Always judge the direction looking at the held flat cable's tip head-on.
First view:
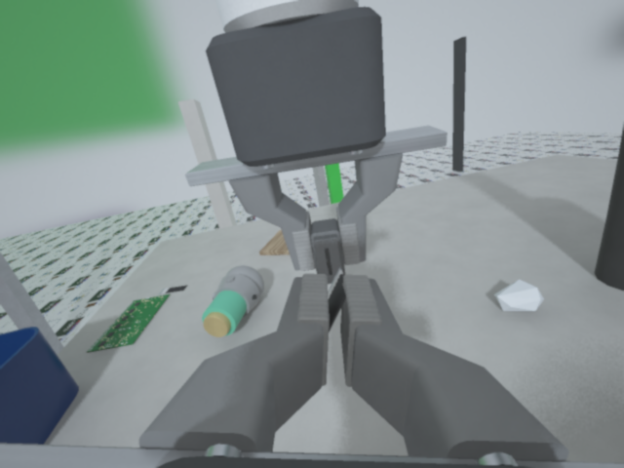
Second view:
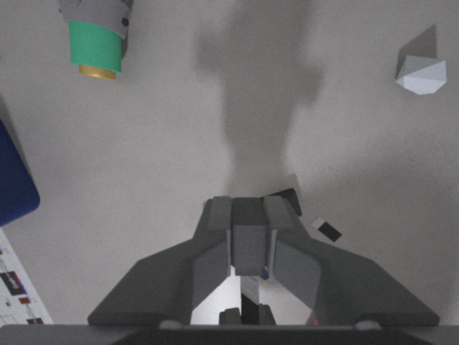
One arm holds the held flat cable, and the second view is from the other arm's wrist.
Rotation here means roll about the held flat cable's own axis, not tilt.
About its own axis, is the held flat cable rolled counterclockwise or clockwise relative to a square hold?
Counterclockwise
